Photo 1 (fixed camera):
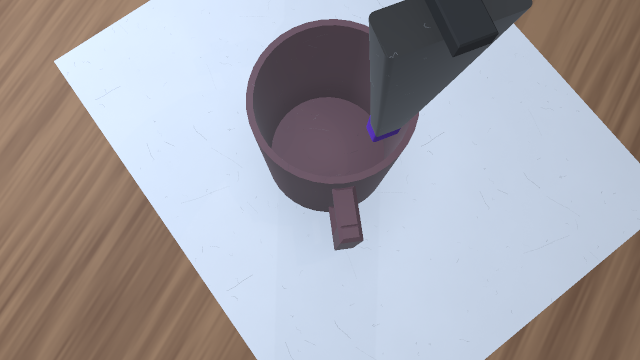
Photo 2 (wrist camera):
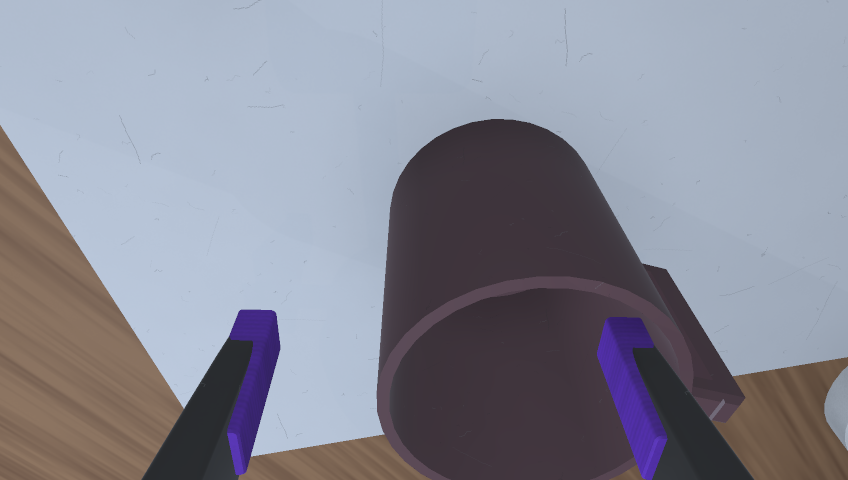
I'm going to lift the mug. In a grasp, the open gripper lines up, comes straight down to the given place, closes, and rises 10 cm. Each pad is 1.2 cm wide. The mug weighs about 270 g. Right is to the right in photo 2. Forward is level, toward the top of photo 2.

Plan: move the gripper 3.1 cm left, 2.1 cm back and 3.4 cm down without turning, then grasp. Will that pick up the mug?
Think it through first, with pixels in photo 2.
Open fingertips: (212, 312) and (471, 317)
Their height above the table: 6.3 cm
Way in: clear.
The fingers overlap it by 4.1 cm from their tips.
Width at the pads: 0.4 cm
Once gripped, the pads press on it head-on.
Weight: about 270 g
Center of mass: (521, 281), 4.7 cm horizontally from the middle of where it's gripped
The pads can hold that.
Answer: Yes

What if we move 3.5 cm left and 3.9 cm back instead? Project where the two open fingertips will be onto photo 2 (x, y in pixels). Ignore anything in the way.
(177, 428) and (465, 432)

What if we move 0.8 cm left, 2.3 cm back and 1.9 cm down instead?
(274, 345) and (547, 350)

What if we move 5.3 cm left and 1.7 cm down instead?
(109, 292) and (407, 298)

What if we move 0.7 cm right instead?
(304, 330) and (625, 336)
